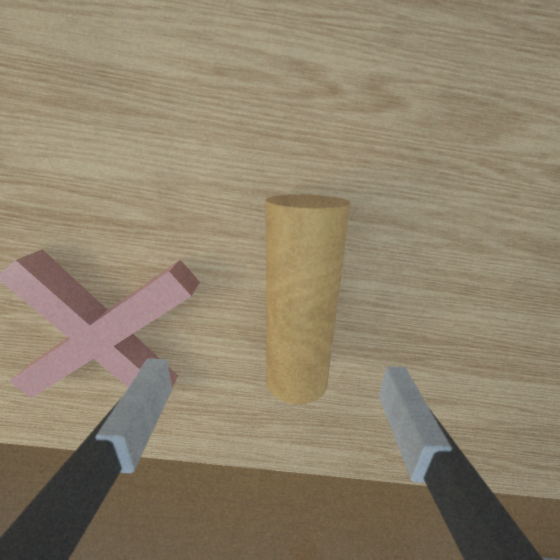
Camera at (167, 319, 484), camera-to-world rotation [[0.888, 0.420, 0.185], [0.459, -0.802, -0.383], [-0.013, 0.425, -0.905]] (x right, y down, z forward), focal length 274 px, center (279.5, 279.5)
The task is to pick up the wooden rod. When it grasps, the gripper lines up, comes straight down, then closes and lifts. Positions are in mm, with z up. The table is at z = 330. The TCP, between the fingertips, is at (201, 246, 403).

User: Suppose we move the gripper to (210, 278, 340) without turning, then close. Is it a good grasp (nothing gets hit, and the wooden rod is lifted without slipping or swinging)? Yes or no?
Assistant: Yes
